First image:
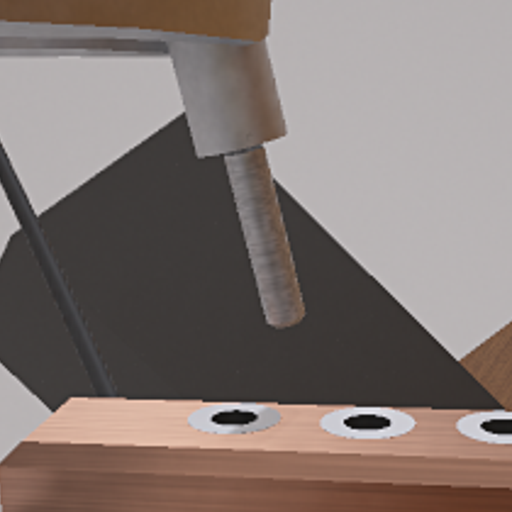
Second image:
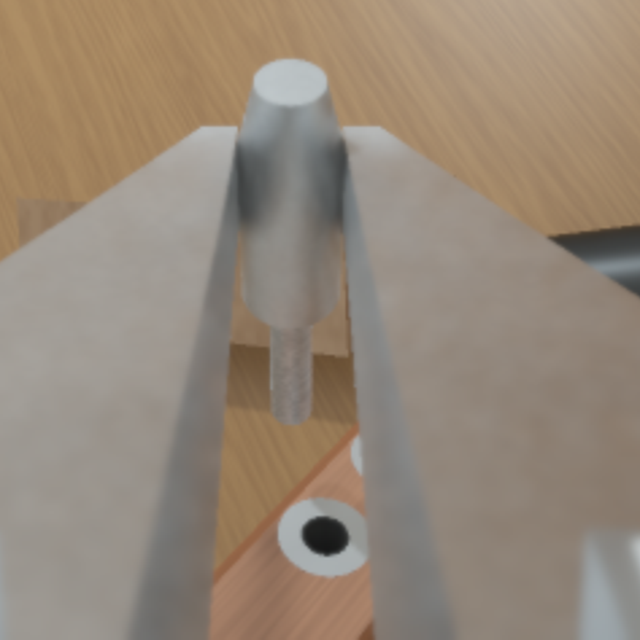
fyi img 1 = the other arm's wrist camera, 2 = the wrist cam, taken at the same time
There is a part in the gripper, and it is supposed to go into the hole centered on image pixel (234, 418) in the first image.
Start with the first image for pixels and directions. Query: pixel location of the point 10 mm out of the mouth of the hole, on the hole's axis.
(230, 317)
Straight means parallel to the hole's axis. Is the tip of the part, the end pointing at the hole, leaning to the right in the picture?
Yes
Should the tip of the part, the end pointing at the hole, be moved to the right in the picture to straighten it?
No
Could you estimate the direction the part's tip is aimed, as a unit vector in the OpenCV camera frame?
[0.23, 0.91, 0.34]
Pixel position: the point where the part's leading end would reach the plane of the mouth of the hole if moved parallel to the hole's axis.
(289, 395)
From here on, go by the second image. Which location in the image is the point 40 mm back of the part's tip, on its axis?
(290, 101)
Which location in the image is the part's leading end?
(291, 411)
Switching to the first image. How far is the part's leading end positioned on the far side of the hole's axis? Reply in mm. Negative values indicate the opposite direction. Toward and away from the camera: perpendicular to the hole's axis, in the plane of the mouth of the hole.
6.8
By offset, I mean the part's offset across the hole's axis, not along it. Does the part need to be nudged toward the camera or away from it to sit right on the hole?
Toward it
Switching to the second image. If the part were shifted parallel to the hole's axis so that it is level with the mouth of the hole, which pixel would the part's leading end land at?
(284, 469)
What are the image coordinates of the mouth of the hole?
(325, 536)
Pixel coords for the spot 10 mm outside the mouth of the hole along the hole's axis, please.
(335, 456)
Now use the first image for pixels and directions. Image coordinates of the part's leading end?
(287, 323)
